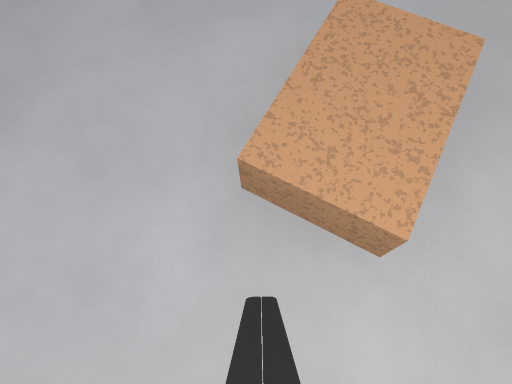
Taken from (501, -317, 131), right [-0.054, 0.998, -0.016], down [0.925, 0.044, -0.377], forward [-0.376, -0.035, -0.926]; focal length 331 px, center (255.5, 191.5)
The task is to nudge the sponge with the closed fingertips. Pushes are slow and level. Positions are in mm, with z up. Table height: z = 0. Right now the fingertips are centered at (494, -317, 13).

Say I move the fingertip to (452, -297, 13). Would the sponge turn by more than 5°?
No.

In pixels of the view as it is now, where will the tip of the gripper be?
(320, 192)
